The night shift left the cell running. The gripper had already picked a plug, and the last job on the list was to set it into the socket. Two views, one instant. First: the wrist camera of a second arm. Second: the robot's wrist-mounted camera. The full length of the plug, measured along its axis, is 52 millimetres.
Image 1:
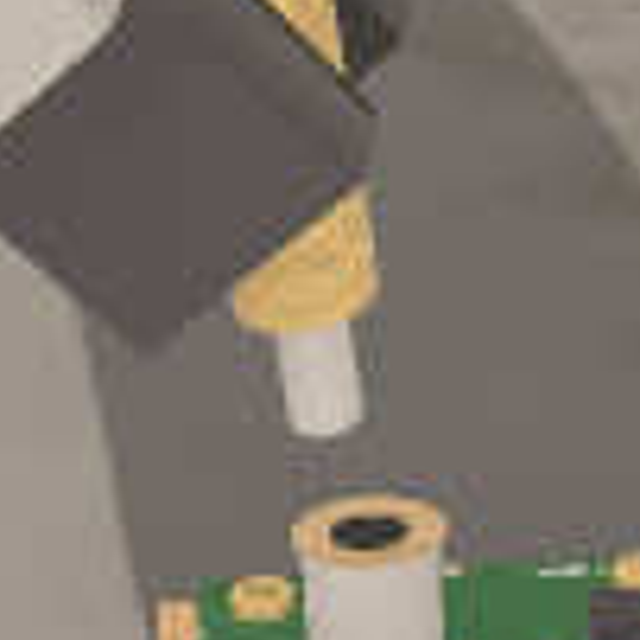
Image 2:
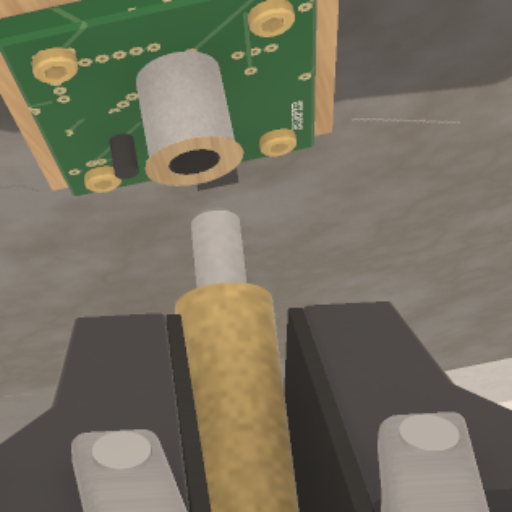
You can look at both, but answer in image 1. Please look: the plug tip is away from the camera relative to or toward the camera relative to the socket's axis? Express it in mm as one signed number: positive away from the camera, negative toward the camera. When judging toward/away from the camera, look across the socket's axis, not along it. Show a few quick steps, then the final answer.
Image 1: leading end at (328, 425), socket at (369, 532)
Image 2: leading end at (214, 216), socket at (194, 162)
Let g be the gap along the axis, d the offset away from image 1's camera, and s the offset to the right in image 1
s ≈ -2.6 mm
In image 1 it looks 8.1 mm out along the axis: 0.89 g + 0.45 d = 8.1
In image 2 it looks 1.1 mm across the axis (right is positive): 1.0 d + 0.02 s = 1.1
Solving: g = 8.5 mm, d = 1.2 mm
Answer: 1.2
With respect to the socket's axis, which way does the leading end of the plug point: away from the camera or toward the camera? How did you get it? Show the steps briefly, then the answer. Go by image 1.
Leading end at (328, 425)
10 mm back along its center line: (308, 308)
If it were straight, that would be at (321, 302)
The difference has a component of 4.4 px toward the camera
At about 5.4 px/mm, that's 4.4 / 5.4 = 0.8 mm
Its back end leans asin(0.8 / 10) = 5° that way, so its leading end points away from the camera
Answer: Away
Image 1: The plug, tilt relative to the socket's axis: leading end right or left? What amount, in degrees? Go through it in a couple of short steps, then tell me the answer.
Leading end at (328, 425)
10 mm back along its center line: (308, 308)
If it were straight, that would be at (321, 302)
The difference has a component of 13.1 px left
At about 13.7 px/mm, that's 13.1 / 13.7 = 1.0 mm
Its back end leans asin(1.0 / 10) = 6° that way, so its leading end points right
Answer: Right, 6°
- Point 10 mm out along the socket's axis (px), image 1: (362, 412)
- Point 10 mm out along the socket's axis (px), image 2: (209, 238)
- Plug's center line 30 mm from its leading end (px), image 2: (240, 474)
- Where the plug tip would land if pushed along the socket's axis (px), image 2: (201, 150)
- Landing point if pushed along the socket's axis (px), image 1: (334, 528)
